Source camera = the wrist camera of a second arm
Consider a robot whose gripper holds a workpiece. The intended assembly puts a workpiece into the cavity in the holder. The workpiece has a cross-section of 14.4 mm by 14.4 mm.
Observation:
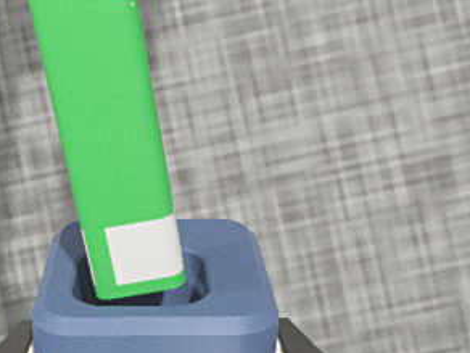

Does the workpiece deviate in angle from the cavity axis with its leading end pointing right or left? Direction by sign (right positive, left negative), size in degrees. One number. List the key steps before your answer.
Leading end at (140, 274)
30 mm back along its center line: (104, 94)
If it were straight, that would be at (137, 90)
The difference has a component of 33.7 px left
At about 6.78 px/mm, that's 33.7 / 6.78 = 5.0 mm
Its back end leans asin(5.0 / 30) = 10° that way, so its leading end points right
Final answer: +10

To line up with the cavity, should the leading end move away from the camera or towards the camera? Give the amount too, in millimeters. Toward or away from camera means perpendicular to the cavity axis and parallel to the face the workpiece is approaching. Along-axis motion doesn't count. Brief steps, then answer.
Leading end at (140, 274), cavity at (140, 273)
Gap along the axis ≈ 1.5 mm
Pushed straight in, it lands at (140, 282)
Its miss has a component of 8.6 px towards the camera
Scale that way ≈ 2.64 px/mm
Offset = 8.6 / 2.64 = 3.3 mm
Final answer: 3.3 mm away
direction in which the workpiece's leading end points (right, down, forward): [0.17, 0.88, 0.44]
